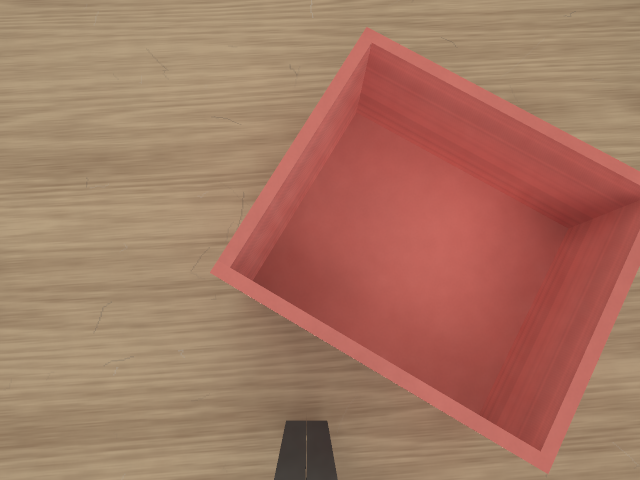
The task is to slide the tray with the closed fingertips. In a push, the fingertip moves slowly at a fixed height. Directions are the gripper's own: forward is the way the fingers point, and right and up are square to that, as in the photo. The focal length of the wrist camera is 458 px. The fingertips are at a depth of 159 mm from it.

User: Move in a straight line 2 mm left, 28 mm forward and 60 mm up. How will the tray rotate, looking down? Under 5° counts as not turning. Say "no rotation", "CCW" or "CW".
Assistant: CW

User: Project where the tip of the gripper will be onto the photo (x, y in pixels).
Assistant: (304, 245)

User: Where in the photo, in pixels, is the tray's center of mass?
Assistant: (422, 248)
